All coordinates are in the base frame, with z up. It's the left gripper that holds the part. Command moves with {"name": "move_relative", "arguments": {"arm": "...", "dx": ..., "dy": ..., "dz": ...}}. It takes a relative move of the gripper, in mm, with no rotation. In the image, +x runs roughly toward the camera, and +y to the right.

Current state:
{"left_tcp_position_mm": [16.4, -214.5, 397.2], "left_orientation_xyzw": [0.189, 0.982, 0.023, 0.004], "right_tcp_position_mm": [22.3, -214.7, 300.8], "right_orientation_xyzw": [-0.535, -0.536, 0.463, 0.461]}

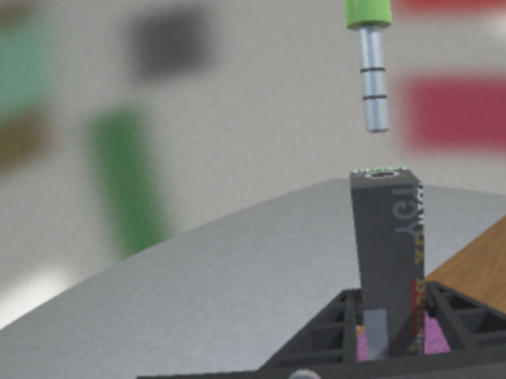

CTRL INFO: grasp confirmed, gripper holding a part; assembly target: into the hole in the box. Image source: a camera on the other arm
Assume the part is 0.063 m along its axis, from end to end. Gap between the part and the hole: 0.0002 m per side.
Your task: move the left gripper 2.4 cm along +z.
{"name": "move_relative", "arguments": {"arm": "left", "dx": 0.0, "dy": 0.0, "dz": 24.0}}
